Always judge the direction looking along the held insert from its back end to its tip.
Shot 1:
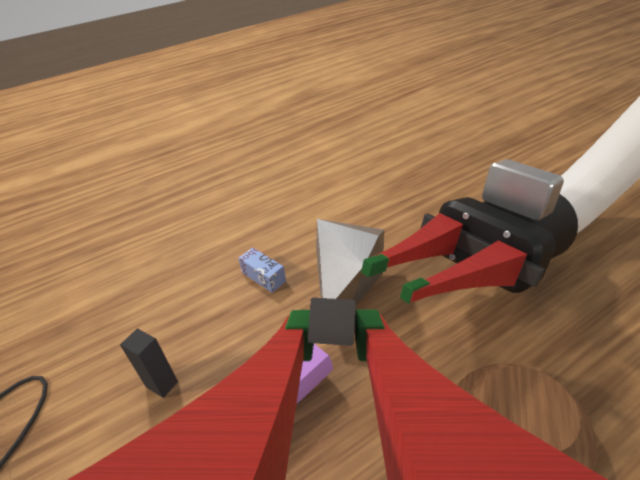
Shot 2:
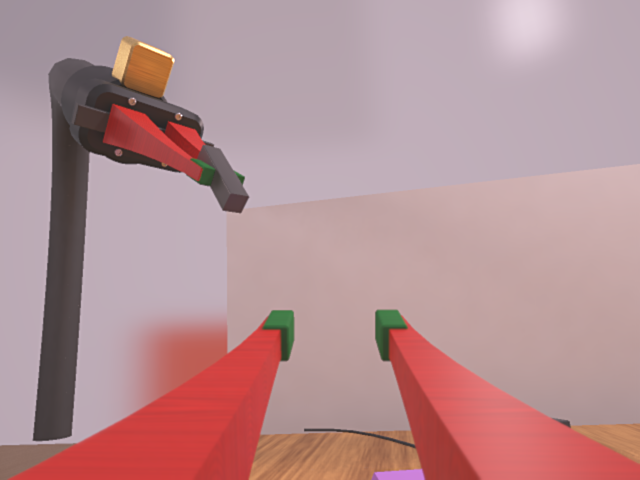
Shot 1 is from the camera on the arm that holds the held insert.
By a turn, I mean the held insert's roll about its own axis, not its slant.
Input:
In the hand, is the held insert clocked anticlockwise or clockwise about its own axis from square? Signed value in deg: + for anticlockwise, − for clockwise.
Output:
-4.0
